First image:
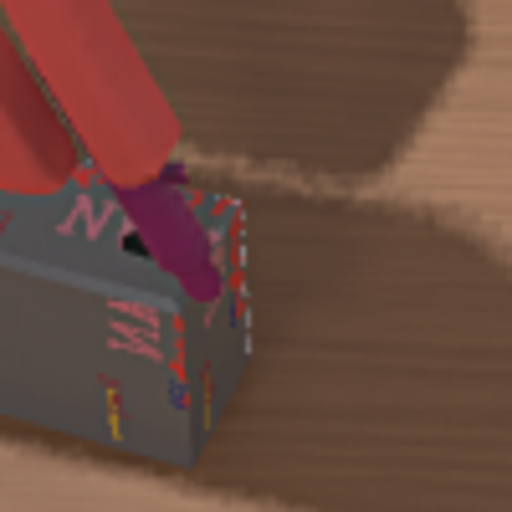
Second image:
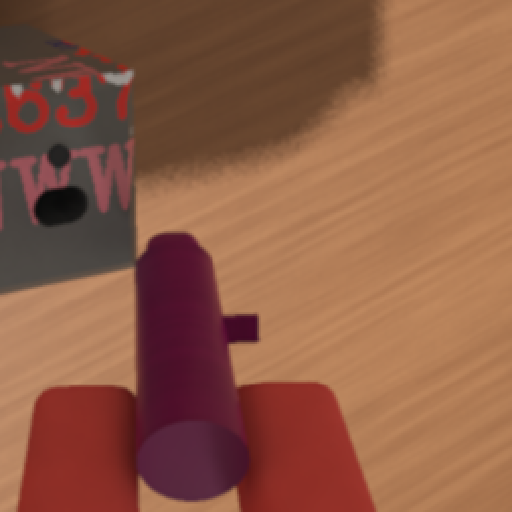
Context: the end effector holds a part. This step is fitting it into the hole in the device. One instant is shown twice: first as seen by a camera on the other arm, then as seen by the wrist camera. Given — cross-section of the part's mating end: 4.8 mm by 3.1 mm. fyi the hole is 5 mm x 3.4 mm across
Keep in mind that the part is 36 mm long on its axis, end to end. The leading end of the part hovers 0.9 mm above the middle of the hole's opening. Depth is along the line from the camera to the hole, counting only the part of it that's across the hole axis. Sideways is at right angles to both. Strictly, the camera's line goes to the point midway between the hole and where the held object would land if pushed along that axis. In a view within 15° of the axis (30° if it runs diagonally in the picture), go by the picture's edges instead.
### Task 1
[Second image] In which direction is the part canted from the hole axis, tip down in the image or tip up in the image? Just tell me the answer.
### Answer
up
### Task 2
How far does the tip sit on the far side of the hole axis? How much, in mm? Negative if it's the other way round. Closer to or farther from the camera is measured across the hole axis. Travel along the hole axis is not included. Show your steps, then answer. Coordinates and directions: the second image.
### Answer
The second image: tip at (172, 244), hole at (60, 206)
The first image: tip at (209, 293), hole at (142, 244)
Let g be the gap along the axis, d the offset away from the second image's camera, and s the offset downward in the second image
s ≈ -3.1 mm
In the second image it looks 10.1 mm out along the axis: 0.47 g + 0.88 d + 0.03 s = 10.1
In the first image it looks -6.1 mm out along the axis: 0.69 g - 0.68 d - 0.25 s = -6.1
Solving: g = 1.0 mm, d = 11.1 mm
Answer: 11.1
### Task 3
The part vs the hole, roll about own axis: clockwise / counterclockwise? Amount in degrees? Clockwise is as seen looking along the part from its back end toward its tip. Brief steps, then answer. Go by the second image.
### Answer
Across its tip, its midline runs from (152, 245) to (192, 243)
Matched to the hole, that would run from (152, 245) to (192, 244)
So it's rolled about 2° counterclockwise
Answer: counterclockwise, 2°
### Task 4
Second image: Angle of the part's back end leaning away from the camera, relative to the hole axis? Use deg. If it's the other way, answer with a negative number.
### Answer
-18
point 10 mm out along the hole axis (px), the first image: (136, 182)
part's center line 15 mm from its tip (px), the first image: (148, 194)
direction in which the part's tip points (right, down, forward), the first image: [0.42, 0.69, 0.59]
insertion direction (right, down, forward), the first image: [0.03, 0.65, 0.76]
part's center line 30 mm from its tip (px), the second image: (188, 413)
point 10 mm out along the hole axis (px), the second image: (107, 242)
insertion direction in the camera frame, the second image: [-0.42, -0.25, 0.87]
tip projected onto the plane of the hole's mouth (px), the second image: (167, 241)
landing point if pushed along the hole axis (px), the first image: (209, 299)
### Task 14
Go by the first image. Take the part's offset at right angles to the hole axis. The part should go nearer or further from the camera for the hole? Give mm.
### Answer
Further, 9.2 mm.
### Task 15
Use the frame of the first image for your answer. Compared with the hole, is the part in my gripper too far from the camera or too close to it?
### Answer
It's too close to the camera.
